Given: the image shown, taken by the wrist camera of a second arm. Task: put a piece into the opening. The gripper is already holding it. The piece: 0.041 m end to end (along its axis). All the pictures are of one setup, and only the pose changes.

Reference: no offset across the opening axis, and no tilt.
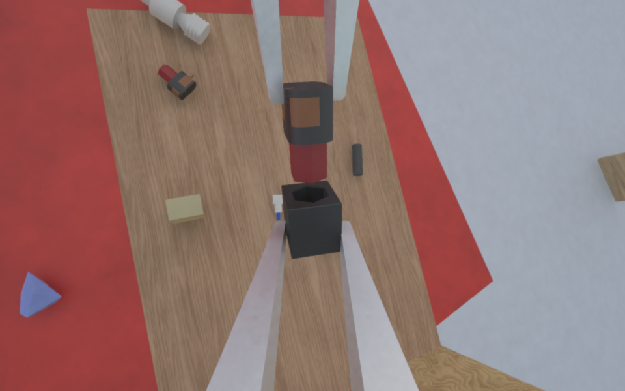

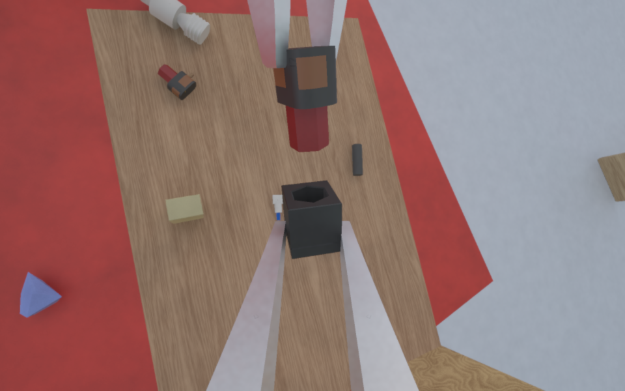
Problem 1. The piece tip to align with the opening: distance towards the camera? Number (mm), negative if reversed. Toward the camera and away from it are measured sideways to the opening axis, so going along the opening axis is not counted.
+2
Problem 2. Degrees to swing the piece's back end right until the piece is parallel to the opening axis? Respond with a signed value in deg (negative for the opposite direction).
+2
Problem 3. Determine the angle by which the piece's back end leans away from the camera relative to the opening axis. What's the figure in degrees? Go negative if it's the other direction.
-1
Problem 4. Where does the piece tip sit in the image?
(309, 146)
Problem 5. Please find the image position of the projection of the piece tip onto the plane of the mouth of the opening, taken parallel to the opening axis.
(311, 191)

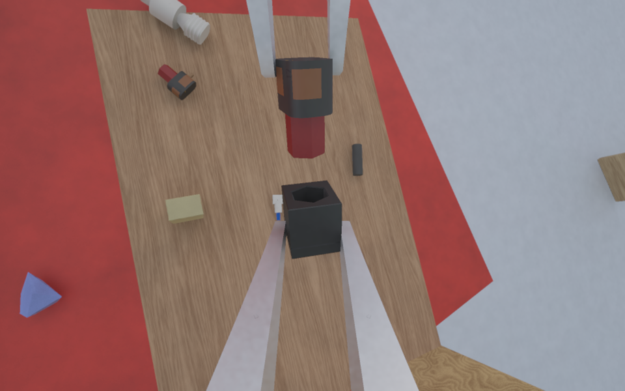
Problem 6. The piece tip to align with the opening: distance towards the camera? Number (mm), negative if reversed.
+5
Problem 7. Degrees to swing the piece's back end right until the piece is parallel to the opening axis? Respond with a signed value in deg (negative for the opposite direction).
0
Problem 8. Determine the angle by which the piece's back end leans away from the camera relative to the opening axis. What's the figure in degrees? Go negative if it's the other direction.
-1
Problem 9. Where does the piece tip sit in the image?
(306, 152)
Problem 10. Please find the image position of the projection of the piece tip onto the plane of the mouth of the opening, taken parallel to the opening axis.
(307, 188)

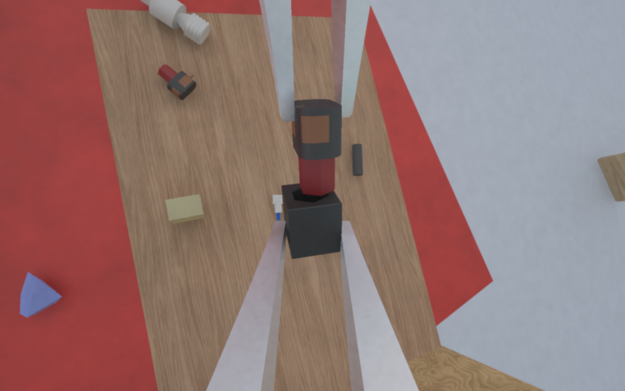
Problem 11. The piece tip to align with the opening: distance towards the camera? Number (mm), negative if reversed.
+3
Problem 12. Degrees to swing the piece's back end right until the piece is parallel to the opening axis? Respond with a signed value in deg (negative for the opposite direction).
0
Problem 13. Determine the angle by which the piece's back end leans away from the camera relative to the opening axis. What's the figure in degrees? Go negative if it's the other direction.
+2
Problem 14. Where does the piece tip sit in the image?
(316, 188)
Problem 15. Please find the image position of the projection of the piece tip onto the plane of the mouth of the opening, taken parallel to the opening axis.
(317, 190)

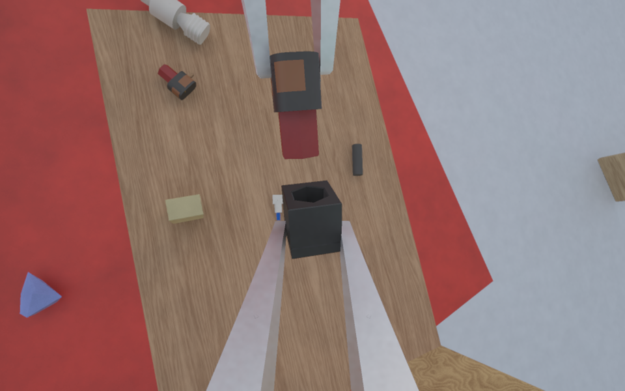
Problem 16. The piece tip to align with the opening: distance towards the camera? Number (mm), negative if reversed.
-2
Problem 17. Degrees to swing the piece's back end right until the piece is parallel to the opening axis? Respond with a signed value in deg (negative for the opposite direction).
+2
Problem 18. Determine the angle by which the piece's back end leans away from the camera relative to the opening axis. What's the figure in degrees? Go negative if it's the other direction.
+11
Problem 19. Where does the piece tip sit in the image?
(300, 156)
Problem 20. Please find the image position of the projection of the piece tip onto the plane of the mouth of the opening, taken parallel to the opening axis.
(302, 195)

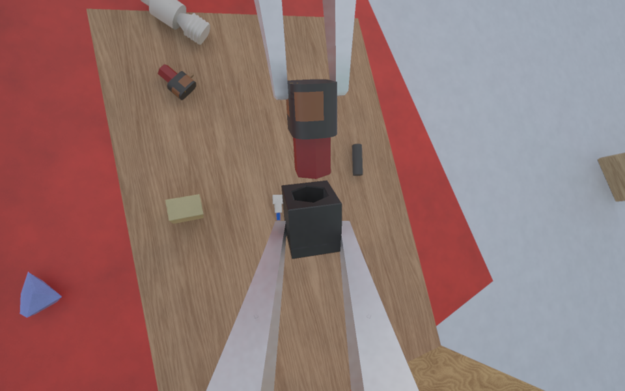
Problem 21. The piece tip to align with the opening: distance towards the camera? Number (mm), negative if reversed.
+1
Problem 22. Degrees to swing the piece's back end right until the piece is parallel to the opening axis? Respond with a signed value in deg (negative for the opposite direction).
0
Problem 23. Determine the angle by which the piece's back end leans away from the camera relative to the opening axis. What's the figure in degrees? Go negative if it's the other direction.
+2
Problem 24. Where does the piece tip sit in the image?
(312, 172)
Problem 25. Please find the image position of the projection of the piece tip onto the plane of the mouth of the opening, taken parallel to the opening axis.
(313, 192)

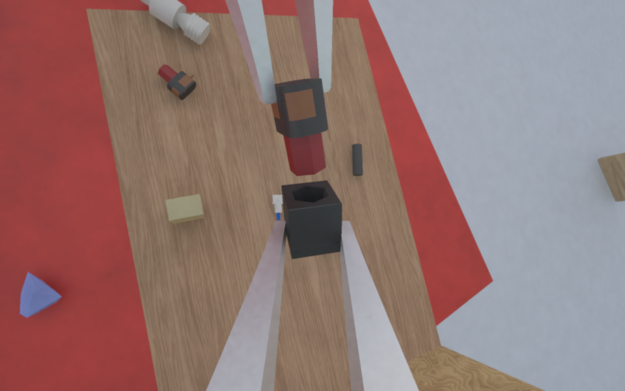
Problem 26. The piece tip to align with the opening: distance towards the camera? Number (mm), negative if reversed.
+6
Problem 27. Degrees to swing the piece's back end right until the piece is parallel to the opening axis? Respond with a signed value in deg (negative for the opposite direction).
+7
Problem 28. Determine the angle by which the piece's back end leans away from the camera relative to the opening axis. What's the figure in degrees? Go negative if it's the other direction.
+2
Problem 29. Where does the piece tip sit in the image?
(308, 169)
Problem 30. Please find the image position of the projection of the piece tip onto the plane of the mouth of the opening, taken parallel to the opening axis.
(308, 188)

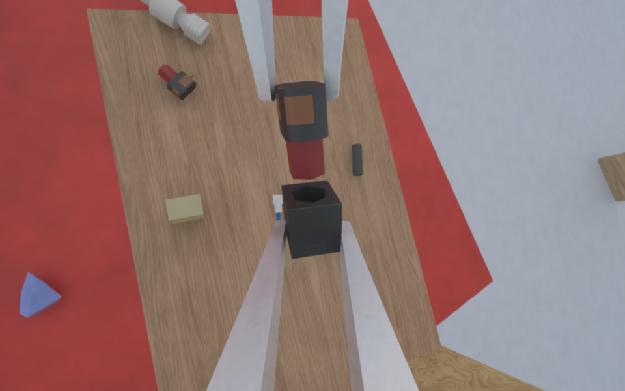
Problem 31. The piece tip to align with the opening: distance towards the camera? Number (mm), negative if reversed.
+4
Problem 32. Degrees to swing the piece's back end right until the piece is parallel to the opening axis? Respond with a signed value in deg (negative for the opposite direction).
+3
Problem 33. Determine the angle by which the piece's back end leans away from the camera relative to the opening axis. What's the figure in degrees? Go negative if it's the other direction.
+1
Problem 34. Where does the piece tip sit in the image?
(307, 173)
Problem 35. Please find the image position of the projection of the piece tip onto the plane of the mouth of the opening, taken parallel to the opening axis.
(307, 190)
